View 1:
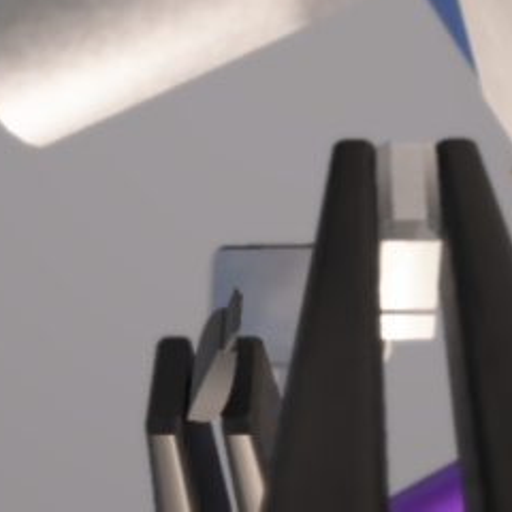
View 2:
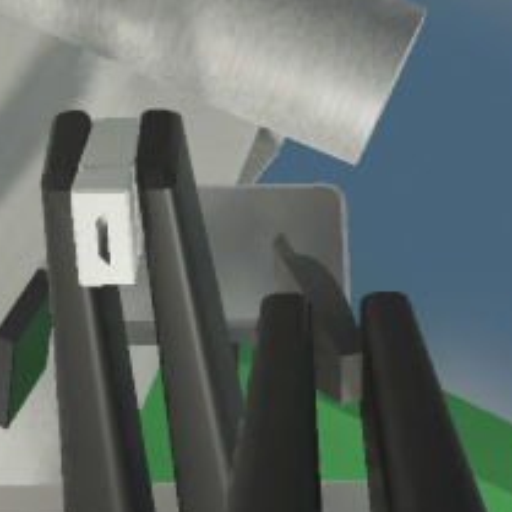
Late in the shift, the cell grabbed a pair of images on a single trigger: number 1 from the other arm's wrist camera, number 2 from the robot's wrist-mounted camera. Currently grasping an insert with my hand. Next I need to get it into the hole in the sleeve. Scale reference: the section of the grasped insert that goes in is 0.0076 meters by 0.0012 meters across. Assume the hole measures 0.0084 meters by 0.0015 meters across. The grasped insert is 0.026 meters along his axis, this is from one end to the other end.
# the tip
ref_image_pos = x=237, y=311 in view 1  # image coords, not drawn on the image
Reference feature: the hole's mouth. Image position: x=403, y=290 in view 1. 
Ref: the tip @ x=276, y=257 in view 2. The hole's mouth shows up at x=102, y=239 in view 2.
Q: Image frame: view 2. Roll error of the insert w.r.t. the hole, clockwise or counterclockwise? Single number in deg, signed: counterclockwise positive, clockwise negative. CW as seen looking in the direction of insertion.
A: 0
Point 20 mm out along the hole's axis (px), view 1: x=400, y=363
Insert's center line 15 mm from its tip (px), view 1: x=214, y=364
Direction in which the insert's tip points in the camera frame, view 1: [0.29, -0.71, -0.64]
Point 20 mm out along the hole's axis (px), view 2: x=80, y=327
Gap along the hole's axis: 2.7 mm
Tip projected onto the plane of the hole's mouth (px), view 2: x=276, y=246
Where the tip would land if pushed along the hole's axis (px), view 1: x=236, y=300
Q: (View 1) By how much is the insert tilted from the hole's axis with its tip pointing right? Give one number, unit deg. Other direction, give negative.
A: 18
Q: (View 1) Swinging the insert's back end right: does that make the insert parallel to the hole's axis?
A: Yes
